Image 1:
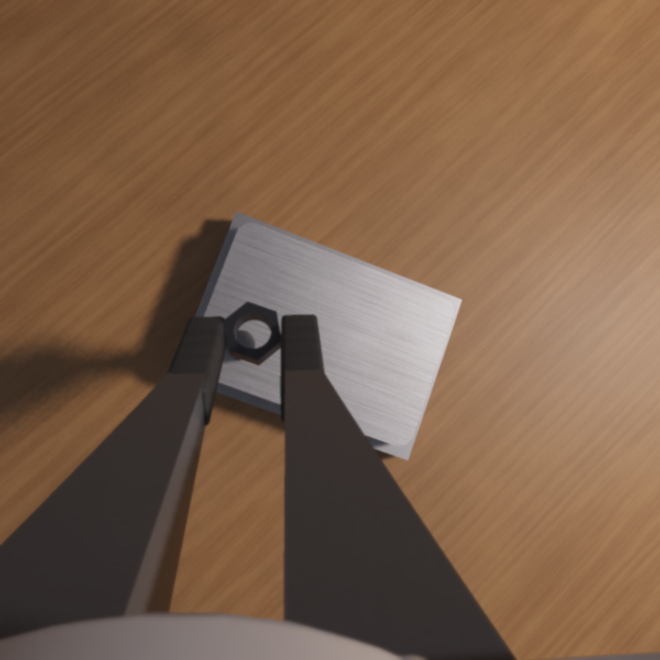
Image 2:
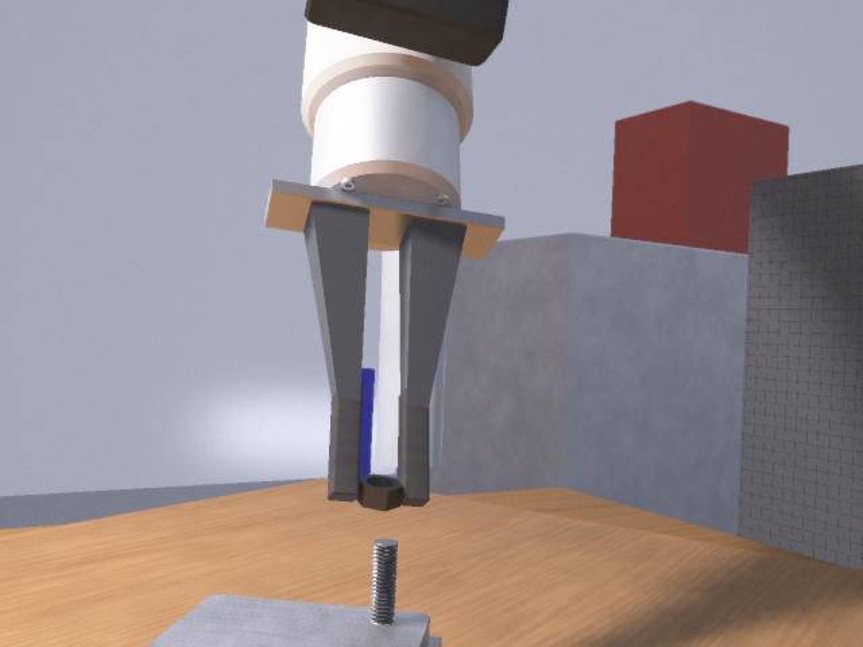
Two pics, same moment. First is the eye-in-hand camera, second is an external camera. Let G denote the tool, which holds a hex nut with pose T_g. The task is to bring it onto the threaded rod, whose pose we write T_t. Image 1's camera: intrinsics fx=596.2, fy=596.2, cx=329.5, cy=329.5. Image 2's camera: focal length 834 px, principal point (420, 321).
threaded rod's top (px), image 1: (240, 344)
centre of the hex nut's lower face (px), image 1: (254, 337)
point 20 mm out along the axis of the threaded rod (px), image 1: (239, 339)
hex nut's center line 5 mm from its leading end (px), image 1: (253, 332)
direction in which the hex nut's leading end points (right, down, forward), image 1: [-0.07, 0.25, 0.97]
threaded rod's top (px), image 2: (385, 541)
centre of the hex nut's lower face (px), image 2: (377, 502)
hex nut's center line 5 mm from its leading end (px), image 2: (379, 487)
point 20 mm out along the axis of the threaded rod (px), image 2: (388, 478)
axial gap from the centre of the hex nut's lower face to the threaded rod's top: 12.5 mm
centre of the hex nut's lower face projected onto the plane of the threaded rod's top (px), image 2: (375, 542)
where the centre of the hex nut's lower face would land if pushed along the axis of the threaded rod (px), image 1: (253, 340)
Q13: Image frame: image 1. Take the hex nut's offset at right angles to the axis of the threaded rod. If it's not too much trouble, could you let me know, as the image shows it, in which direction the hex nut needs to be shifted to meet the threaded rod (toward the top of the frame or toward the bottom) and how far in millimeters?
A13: Toward the bottom of the frame, 1.1 mm
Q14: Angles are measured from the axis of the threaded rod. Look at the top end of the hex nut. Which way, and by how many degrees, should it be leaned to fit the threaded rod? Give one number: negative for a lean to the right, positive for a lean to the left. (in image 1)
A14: -3.9°
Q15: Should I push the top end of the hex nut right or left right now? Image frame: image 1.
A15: Right
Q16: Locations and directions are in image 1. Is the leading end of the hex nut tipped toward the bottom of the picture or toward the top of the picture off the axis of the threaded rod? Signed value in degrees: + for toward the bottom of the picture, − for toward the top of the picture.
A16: 10.1
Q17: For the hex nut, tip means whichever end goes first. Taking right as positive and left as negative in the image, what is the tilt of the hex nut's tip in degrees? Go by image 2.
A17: -5.6°
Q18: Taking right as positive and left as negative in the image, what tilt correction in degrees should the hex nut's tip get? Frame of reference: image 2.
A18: 5.6°
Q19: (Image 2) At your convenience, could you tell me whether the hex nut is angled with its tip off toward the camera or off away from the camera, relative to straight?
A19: Away
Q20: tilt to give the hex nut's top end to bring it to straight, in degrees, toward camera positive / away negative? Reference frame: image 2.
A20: -9.3°
